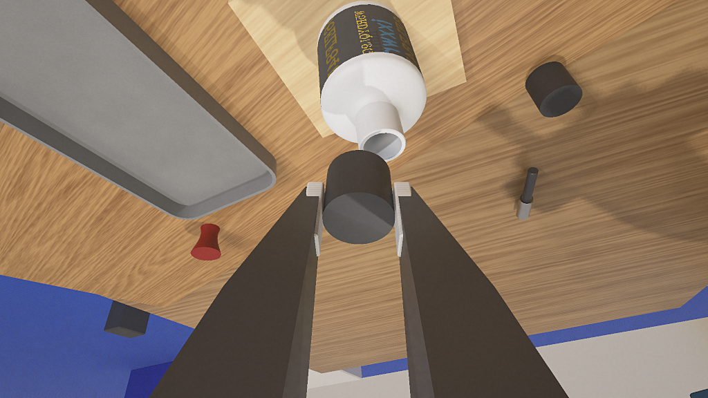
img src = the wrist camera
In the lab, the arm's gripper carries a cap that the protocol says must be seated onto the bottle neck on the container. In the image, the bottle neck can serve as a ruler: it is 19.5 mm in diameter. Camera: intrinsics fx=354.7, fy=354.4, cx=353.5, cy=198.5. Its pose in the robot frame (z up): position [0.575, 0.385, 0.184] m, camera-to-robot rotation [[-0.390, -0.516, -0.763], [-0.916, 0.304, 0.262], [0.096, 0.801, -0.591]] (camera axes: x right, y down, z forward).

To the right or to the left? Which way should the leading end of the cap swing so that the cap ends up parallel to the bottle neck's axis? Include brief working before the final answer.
Leading end at (358, 176)
20 mm back along its center line: (358, 212)
If it were straight, that would be at (364, 220)
The difference has a component of 4.2 px to the left
At about 2.93 px/mm, that's 4.2 / 2.93 = 1.4 mm
Its tail end leans asin(1.4 / 20) = 4° that way, so its leading end points to the right
=> Left
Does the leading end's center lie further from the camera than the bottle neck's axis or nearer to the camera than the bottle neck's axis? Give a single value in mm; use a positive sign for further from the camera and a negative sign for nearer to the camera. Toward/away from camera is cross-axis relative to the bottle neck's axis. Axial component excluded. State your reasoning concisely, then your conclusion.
Leading end at (358, 176), bottle neck at (382, 147)
Gap along the axis ≈ 15.9 mm
Pushed straight on, it lands at (354, 146)
Its miss has a component of 6.1 px nearer to the camera
Scale that way ≈ 1.72 px/mm
Offset = 6.1 / 1.72 = 3.5 mm
=> -3.5
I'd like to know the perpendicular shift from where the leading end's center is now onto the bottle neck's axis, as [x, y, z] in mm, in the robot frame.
[-6.2, -9.9, 0.0]
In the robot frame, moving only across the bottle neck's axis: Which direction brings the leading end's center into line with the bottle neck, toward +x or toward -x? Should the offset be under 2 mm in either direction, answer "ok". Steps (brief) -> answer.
Move to the right ≈ 11.1 mm, along [-0.25, -0.97, 0.00]
Move further from the camera ≈ 3.6 mm, along [-0.97, 0.25, 0.00]
x: 11.1 × -0.25 + 3.6 × -0.97 = -6.3 mm
=> -x
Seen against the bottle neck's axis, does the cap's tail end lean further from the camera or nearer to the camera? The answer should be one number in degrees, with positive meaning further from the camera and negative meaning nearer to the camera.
-13
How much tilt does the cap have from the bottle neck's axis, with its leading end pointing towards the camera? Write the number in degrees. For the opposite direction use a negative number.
-13
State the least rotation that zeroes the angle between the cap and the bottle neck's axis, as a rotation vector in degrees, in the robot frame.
[1, -14, 0]
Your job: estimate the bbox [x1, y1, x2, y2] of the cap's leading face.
[327, 149, 390, 199]
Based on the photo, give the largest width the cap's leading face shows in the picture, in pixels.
63
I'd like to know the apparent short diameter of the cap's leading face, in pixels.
50
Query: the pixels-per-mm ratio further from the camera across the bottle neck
1.7
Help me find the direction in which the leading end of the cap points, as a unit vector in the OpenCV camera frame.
[0.01, -0.66, 0.75]
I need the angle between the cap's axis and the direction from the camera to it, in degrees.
38
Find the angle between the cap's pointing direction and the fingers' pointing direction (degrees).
0
